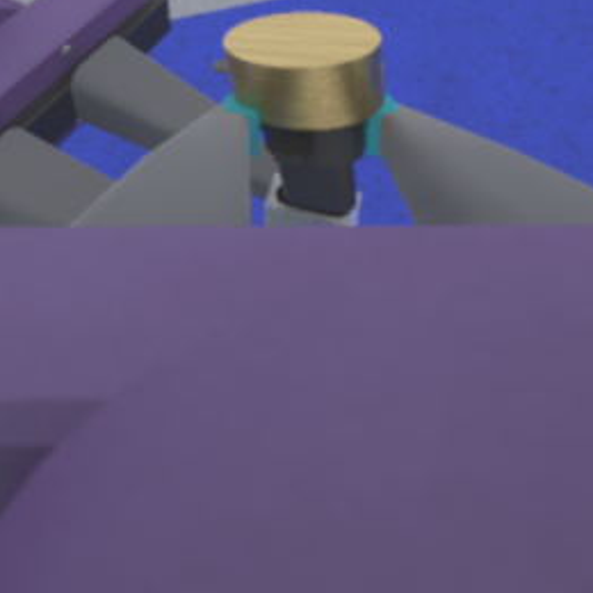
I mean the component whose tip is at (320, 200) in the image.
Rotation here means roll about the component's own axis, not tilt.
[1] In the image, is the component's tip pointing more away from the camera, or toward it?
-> Away
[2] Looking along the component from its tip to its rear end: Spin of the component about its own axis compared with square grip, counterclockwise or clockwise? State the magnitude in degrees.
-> Counterclockwise, 25°
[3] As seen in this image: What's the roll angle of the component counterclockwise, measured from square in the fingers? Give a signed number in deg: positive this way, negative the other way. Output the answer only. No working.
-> -25
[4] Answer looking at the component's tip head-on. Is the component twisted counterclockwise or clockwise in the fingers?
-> Counterclockwise
